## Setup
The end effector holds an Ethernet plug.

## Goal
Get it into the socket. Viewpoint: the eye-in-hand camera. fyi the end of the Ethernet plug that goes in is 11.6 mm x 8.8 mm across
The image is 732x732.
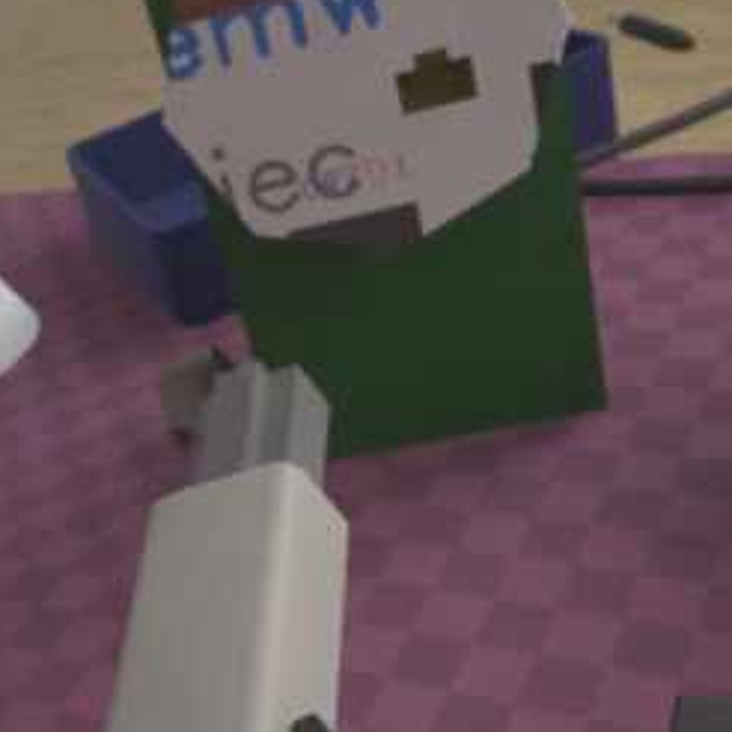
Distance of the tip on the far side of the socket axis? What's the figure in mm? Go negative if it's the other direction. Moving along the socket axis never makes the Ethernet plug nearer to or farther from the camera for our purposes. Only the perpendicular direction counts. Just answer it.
3.4
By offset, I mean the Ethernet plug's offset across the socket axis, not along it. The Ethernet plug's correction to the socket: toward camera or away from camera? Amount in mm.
Toward camera, 3.4 mm.
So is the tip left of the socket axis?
yes
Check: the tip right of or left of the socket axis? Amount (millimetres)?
25.6 mm left
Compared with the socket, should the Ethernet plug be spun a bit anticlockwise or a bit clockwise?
clockwise
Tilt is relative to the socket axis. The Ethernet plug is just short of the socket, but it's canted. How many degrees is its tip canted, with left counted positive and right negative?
-6.3°
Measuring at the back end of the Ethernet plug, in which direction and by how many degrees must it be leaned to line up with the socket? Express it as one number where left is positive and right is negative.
-6.3°
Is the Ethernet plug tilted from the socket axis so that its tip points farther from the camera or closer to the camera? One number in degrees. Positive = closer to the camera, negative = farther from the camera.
13.7
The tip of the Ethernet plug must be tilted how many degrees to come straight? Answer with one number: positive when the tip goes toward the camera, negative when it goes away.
-13.7°
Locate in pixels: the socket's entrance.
(436, 85)
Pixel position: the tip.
(265, 400)
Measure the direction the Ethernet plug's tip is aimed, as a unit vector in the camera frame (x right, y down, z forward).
[0.14, -0.73, 0.67]
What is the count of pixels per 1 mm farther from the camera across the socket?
6.2
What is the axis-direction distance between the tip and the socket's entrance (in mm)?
81.3
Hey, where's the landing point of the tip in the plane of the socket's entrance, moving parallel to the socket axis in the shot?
(278, 131)
